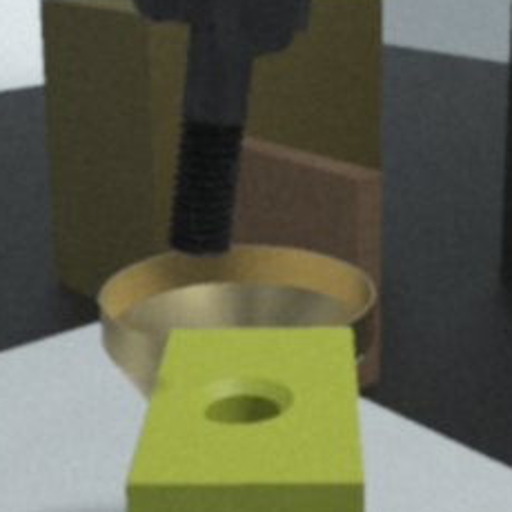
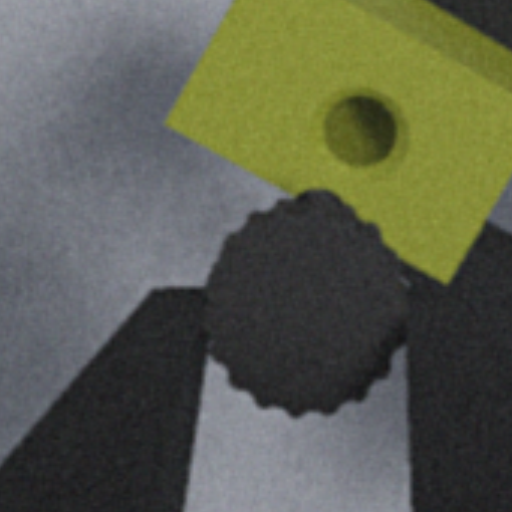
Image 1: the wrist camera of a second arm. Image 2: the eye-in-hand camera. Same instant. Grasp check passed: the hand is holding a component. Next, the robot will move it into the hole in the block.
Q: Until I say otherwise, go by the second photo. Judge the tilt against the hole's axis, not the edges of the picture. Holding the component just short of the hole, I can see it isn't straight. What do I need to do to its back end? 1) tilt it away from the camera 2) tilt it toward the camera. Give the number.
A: 1

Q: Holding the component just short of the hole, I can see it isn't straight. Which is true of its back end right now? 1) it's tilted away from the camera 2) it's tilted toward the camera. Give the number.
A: 2

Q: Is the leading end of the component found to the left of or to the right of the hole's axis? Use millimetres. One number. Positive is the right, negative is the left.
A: -2

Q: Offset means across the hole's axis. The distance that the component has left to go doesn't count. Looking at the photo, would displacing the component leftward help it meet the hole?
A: No

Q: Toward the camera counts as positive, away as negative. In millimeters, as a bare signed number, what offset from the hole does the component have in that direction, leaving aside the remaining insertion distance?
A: -3

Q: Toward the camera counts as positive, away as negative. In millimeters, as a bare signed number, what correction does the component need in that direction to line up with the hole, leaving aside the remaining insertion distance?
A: 3

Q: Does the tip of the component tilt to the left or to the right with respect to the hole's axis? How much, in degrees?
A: Left, 1 degree
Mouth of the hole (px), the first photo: (241, 399)
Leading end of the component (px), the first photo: (198, 247)
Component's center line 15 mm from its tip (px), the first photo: (217, 84)
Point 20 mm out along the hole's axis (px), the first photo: (235, 191)
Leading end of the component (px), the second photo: (317, 220)
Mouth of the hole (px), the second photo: (359, 135)
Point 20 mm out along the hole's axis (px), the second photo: (344, 218)
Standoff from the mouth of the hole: 14 mm
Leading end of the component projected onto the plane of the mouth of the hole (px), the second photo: (331, 161)
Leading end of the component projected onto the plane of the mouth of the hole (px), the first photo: (204, 394)

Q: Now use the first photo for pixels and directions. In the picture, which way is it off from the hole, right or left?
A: left

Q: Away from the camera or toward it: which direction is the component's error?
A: Away from the camera.

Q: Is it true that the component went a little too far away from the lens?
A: Yes
